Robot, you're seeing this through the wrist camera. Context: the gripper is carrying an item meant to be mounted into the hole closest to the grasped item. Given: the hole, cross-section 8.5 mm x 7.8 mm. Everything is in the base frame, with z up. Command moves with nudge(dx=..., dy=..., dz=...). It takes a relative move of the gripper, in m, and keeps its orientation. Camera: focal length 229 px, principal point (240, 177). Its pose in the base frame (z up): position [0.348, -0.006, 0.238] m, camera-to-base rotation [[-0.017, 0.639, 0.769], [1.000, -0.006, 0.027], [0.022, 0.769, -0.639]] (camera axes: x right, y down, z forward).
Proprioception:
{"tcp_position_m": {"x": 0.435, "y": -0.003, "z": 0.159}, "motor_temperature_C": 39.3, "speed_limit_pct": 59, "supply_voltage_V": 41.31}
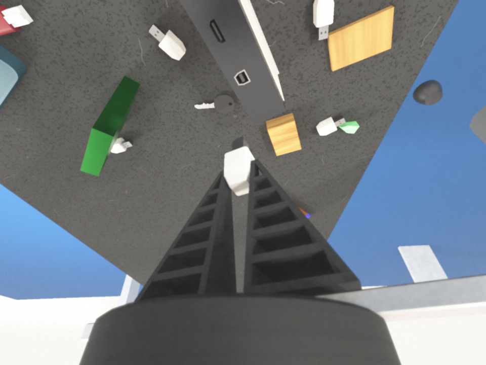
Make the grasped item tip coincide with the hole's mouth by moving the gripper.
nudge(dx=-0.004, dy=0.003, dz=-0.067)

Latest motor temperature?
39.3 C
